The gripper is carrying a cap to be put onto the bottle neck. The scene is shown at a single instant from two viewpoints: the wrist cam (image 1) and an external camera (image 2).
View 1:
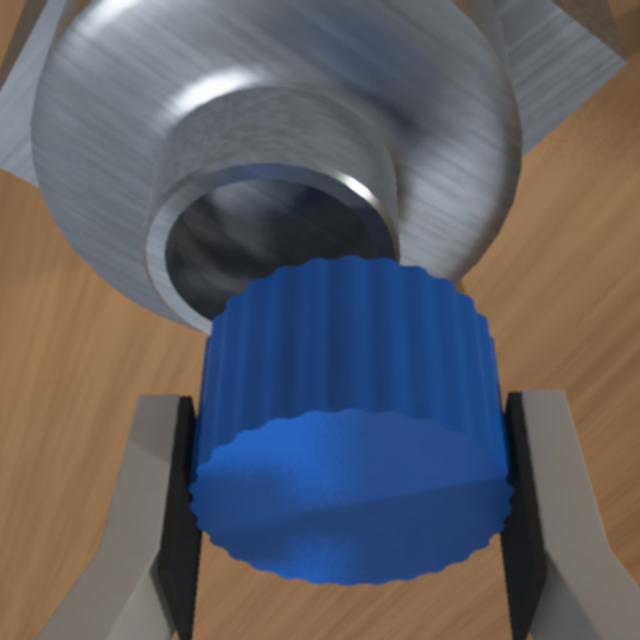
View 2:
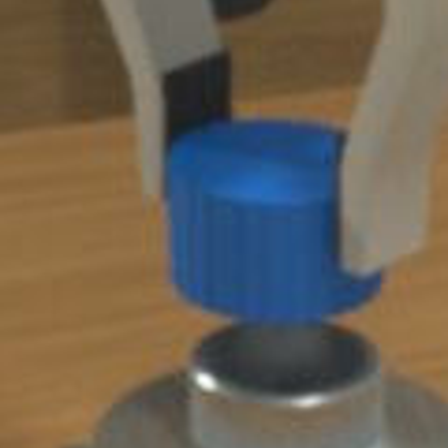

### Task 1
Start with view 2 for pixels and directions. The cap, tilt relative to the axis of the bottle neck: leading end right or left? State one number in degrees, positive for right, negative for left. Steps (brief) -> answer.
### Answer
Leading end at (277, 277)
20 mm back along its center line: (277, 192)
If it were straight, that would be at (277, 192)
The difference has a component of 0.0 px right
At about 4.77 px/mm, that's 0.0 / 4.77 = 0.0 mm
Its tail end leans asin(0.0 / 20) = 0° that way
So: 0
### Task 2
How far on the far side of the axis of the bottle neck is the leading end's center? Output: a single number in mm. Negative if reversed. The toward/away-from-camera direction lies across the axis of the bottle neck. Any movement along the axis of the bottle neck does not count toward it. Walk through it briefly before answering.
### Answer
View 2: leading end at (277, 277), bottle neck at (286, 356)
View 1: leading end at (348, 362), bottle neck at (270, 265)
Let g be the gap along the axis, d the offset away from view 2's camera, and s the offset to the right in view 2
s ≈ -2.0 mm
In view 2 it looks 17.3 mm out along the axis: 0.89 g + 0.46 d = 17.3
In view 1 it looks 13.3 mm across the axis (right is positive): 0.73 d - 0.68 s = 13.3
Solving: g = 11.0 mm, d = 16.4 mm
So: +16.4
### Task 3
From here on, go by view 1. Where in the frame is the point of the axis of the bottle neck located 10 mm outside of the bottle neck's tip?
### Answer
(267, 310)
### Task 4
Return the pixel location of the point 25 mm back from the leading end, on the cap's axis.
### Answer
(349, 493)
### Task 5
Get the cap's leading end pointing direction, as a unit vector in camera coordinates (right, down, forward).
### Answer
[0.03, -0.79, 0.61]
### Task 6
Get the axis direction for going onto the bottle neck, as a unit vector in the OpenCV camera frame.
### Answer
[0.03, -0.79, 0.61]
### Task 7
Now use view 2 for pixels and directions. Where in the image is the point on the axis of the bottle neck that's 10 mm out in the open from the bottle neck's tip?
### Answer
(286, 315)
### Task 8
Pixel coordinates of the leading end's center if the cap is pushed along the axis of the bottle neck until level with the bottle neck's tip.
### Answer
(277, 322)
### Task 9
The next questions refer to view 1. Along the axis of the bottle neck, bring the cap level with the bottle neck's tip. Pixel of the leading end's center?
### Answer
(347, 312)
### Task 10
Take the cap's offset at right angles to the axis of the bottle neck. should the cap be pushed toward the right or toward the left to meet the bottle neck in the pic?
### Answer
toward the left
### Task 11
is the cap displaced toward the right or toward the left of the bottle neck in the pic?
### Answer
toward the right
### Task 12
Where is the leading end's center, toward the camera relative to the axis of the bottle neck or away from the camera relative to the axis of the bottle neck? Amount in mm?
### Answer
Away, 10.3 mm
